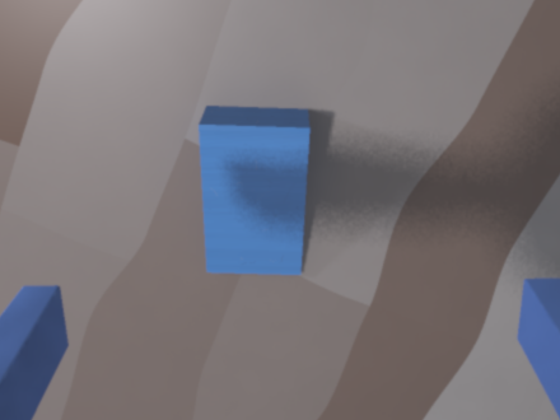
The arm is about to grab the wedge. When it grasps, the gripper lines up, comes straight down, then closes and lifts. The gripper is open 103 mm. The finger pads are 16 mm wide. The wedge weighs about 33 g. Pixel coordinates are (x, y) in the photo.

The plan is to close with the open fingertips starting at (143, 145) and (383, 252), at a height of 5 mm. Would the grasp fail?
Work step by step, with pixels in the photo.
Way in: clear.
The fingers overlap it by 15 mm from their tips.
Width at the pads: 45 mm
Once gripped, the pads press on it about 15° from head-on.
Weight: about 33 g
Center of mass: (255, 178), 7 mm horizontally from the middle of where it's gripped
The pads can hold that.
Answer: No
